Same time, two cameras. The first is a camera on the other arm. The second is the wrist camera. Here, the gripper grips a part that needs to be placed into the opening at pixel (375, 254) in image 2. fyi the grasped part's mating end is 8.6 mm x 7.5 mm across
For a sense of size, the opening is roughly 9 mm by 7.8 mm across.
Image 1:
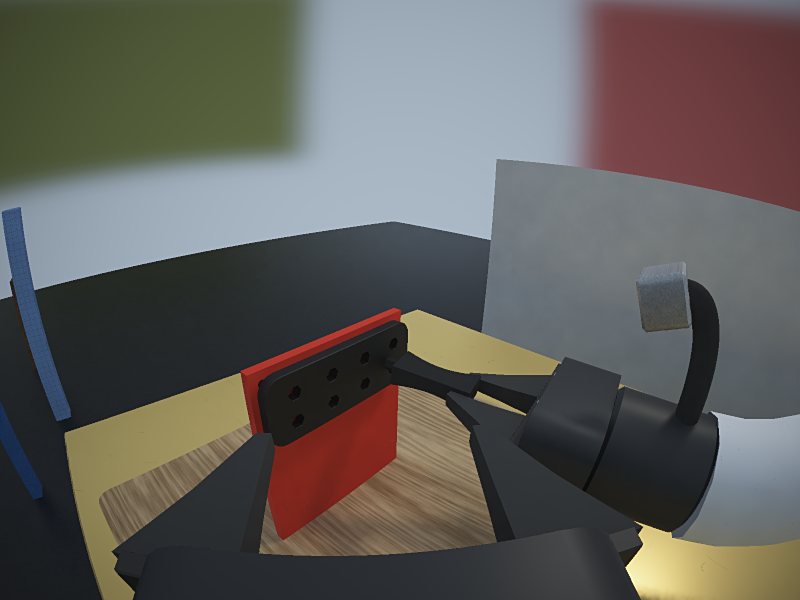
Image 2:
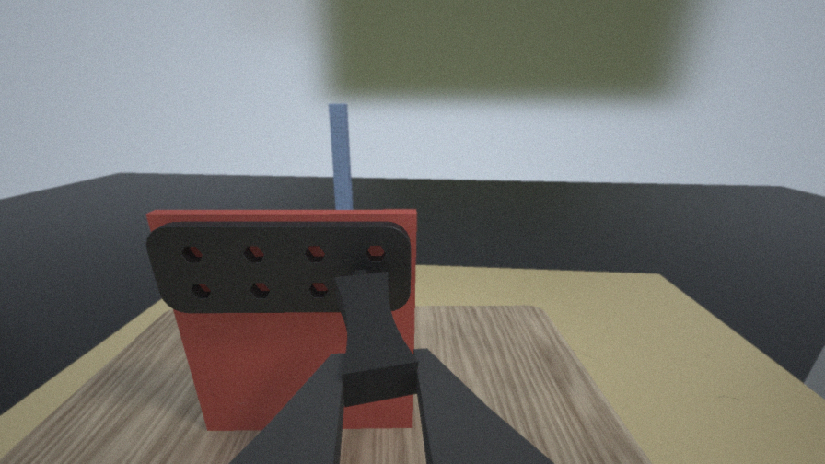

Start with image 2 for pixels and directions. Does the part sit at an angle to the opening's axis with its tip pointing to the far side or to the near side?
Near side
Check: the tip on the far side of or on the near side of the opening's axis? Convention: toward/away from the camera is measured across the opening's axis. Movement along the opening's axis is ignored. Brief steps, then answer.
Image 2: tip at [360, 276], opening at [375, 254]
Image 1: tip at [387, 362], opening at [393, 343]
Let g be the gap along the axis, d the offset away from image 2's camera, and s the offset to the right in image 2
s ≈ -5.0 mm
In image 2 it looks 10.9 mm out along the axis: 0.42 g + 0.91 d + 0.04 s = 10.9
In image 1 it looks 0.5 mm out along the axis: 0.83 g + 0.2 d + 0.53 s = 0.5
Solving: g = 1.0 mm, d = 11.8 mm
Answer: Far side
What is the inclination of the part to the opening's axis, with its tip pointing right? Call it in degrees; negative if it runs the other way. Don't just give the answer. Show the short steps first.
Tip at [360, 276]
50 mm back along its center line: [376, 360]
If it were straight, that would be at [343, 352]
The difference has a component of 34.1 px right
At about 3.16 px/mm, that's 34.1 / 3.16 = 10.8 mm
Its back end leans asin(10.8 / 50) = 12° that way, so its tip points left
Answer: -12
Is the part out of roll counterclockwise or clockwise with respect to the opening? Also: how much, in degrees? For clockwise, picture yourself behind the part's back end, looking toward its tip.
0°
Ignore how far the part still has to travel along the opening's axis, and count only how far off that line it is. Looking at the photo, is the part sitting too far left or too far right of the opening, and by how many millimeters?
Too far left, 5.0 mm
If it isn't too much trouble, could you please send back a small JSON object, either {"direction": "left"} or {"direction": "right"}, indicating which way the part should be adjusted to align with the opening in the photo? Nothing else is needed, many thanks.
{"direction": "right"}
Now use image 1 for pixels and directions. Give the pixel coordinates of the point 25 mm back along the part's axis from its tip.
[422, 375]
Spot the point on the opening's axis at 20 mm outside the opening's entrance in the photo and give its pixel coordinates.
[418, 353]
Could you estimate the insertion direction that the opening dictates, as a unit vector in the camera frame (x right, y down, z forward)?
[-0.78, -0.24, 0.58]
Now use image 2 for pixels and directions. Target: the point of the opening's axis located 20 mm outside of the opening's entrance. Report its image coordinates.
[372, 275]
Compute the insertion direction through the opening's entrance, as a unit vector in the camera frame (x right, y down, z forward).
[-0.02, -0.36, 0.93]
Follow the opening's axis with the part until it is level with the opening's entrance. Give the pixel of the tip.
[360, 275]
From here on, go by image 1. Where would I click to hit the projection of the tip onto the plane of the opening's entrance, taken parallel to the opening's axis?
[386, 362]
